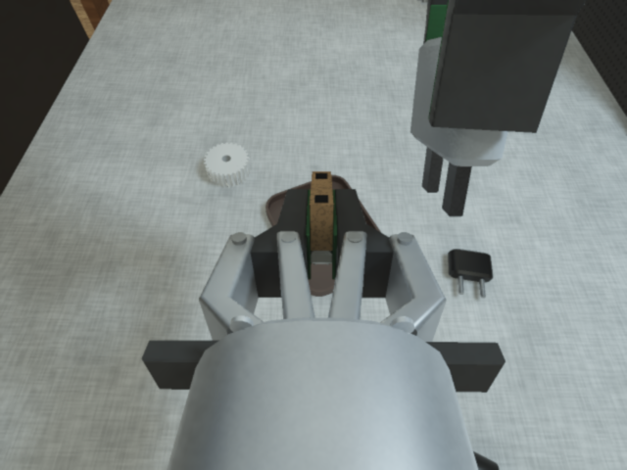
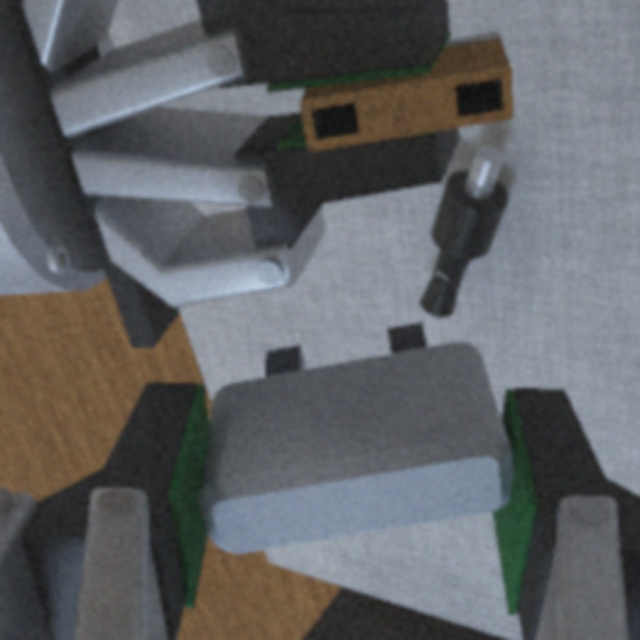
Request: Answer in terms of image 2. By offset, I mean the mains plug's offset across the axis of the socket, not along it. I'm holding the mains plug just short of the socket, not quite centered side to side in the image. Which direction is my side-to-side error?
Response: Leftward.
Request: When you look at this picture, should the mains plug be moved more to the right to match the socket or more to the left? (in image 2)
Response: right
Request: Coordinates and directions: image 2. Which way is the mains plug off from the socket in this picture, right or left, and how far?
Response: Left, 7.4 mm
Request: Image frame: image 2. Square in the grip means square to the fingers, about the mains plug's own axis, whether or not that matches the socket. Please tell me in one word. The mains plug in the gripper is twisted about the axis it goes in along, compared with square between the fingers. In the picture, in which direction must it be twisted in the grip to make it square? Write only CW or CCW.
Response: CW
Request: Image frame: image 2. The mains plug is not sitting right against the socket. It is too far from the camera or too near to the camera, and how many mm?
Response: Too far from the camera, by 40.0 mm.
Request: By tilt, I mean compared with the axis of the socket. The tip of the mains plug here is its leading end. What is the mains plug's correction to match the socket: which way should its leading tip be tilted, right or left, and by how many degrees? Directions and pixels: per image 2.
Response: Right, 5 degrees
